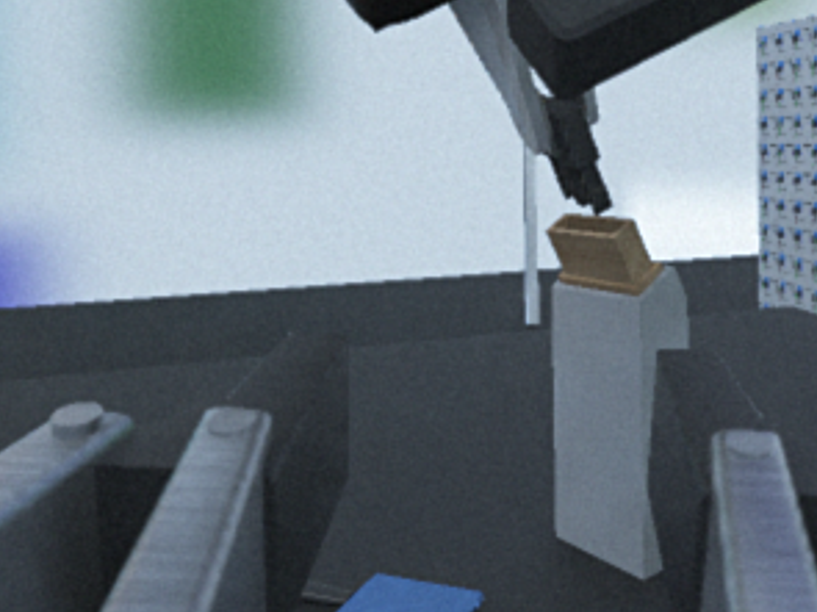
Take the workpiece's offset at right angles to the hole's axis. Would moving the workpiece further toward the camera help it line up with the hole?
Yes
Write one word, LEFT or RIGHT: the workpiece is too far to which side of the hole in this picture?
RIGHT
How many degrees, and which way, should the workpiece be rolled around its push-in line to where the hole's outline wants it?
21° counterclockwise.
